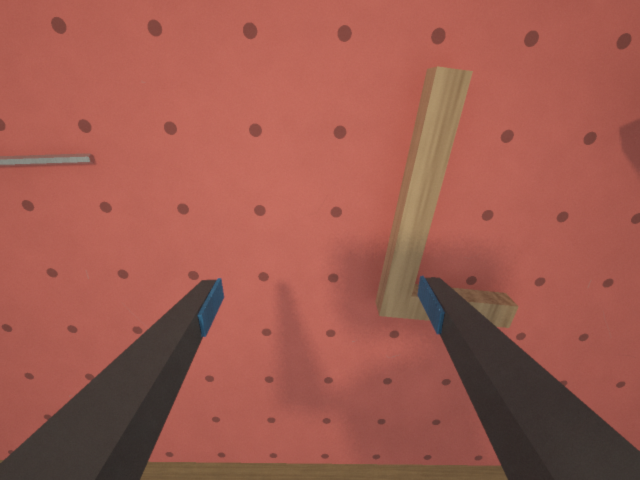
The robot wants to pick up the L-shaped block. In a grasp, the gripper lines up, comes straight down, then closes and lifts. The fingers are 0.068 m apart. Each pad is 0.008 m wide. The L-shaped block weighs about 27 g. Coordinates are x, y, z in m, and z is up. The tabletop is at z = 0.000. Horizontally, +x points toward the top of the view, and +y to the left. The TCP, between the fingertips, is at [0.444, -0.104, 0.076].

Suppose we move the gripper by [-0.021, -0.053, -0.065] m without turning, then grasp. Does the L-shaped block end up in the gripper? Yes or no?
Yes
